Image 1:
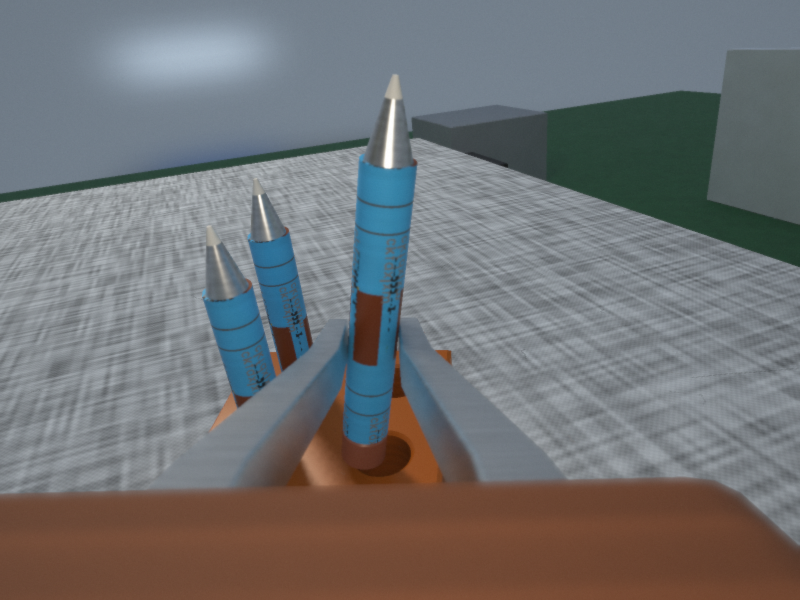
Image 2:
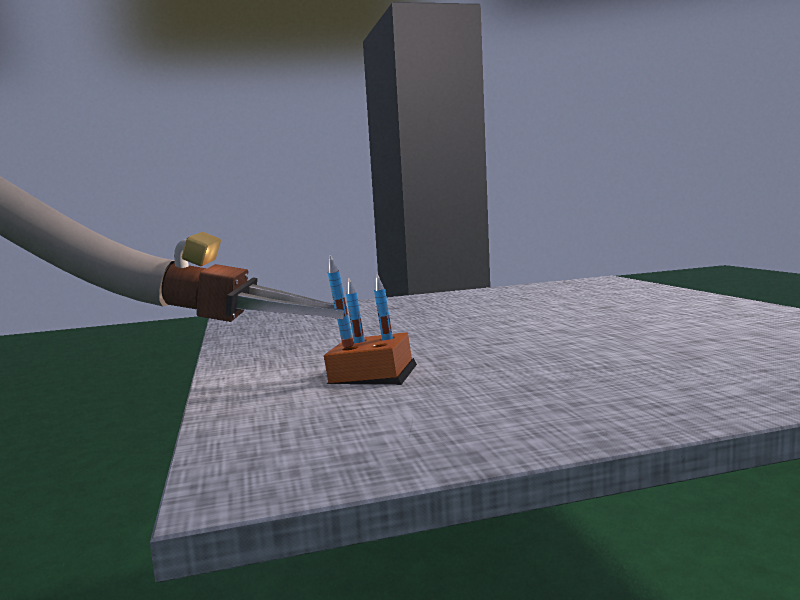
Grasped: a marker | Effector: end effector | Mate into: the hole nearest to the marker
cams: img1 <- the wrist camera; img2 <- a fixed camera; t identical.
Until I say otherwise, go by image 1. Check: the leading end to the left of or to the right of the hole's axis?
left

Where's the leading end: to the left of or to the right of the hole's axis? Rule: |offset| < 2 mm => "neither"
left

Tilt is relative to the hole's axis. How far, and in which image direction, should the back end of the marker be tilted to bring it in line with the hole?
11.1° to the left

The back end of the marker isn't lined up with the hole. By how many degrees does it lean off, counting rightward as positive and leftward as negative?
+11.1°

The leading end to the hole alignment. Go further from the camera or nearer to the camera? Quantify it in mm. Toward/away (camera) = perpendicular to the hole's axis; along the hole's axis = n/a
further, 2.0 mm
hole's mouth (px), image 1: [382, 452]
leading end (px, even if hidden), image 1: [363, 455]
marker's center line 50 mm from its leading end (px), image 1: [376, 305]
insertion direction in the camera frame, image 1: [0.10, 0.86, 0.50]
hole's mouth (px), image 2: [350, 348]
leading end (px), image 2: [348, 345]
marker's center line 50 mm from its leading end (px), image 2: [339, 303]
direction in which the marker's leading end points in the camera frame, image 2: [0.15, 0.93, 0.33]
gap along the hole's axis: 2.3 mm
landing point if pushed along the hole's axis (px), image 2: [348, 347]
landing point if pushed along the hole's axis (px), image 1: [364, 461]

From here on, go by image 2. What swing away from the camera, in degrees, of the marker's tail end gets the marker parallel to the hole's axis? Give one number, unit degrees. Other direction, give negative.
11.0
